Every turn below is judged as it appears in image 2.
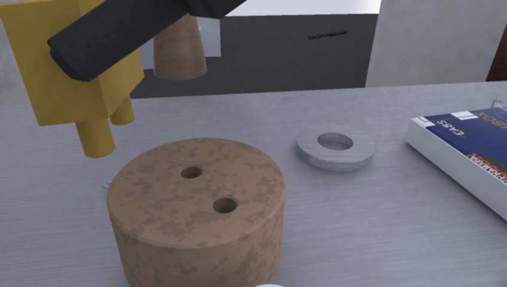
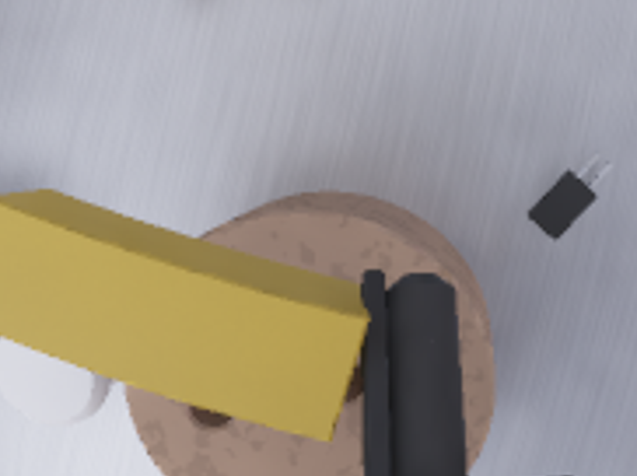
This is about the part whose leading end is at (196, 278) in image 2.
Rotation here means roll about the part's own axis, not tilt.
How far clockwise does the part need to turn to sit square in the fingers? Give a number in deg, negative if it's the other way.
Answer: -16
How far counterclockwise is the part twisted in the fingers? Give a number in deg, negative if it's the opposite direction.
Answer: -16
